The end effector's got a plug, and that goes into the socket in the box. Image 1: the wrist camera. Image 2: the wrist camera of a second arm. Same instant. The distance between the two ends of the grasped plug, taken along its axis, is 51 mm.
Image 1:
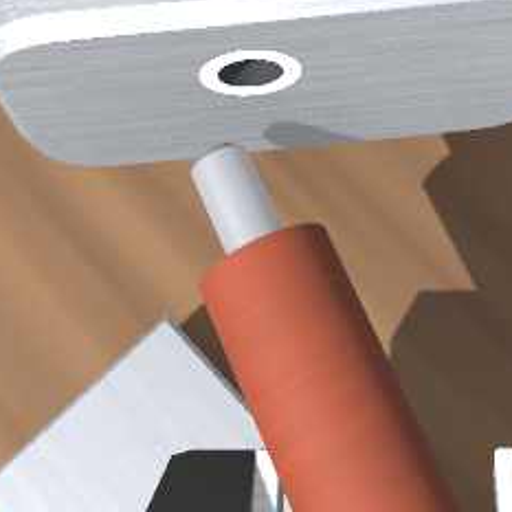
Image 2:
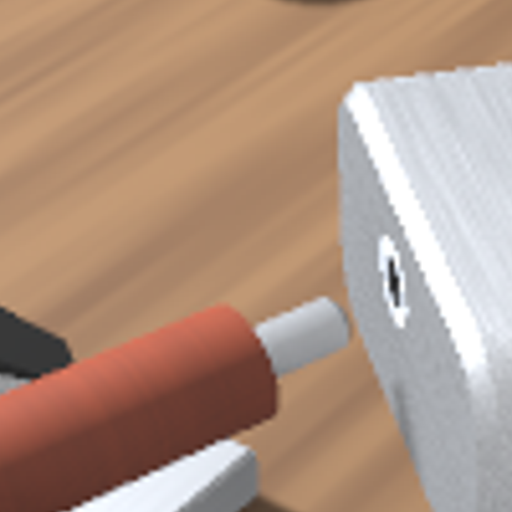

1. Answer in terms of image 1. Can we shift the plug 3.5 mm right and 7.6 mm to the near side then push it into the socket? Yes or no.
No. Tilt the plug's tail end 20° left, pivoting on its tip. Then make that move, and slide it straight in.
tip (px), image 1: (215, 154)
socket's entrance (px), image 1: (250, 73)
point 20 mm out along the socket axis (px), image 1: (264, 295)
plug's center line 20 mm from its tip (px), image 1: (305, 352)
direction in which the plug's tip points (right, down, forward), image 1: [-0.44, -0.79, 0.43]
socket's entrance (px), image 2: (393, 281)
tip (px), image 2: (340, 319)
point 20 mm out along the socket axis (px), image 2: (184, 315)
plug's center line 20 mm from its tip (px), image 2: (161, 398)
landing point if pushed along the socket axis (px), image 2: (383, 312)
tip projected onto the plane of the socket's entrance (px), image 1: (213, 110)

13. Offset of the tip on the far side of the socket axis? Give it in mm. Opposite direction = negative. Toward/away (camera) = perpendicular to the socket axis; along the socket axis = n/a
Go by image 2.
7.9
